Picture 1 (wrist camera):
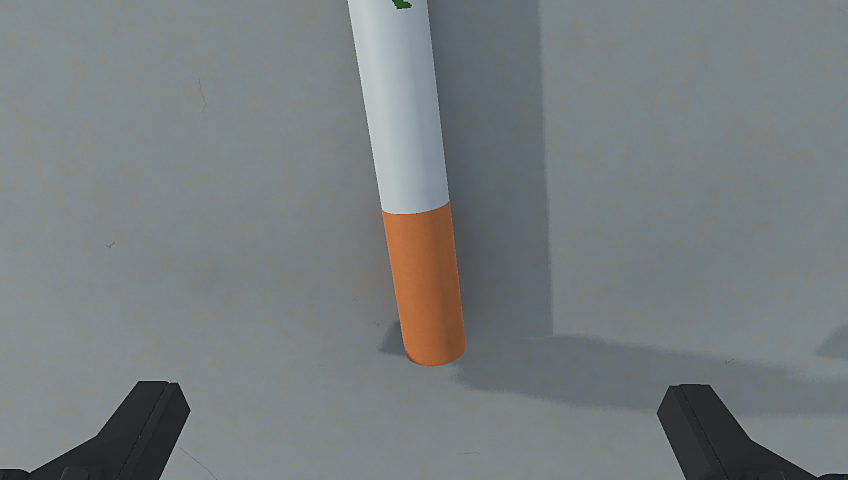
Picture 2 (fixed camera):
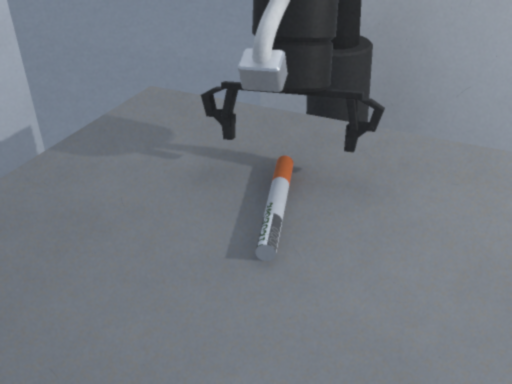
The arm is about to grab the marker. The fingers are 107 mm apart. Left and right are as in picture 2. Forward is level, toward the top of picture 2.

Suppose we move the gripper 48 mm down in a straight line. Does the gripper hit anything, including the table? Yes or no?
Yes
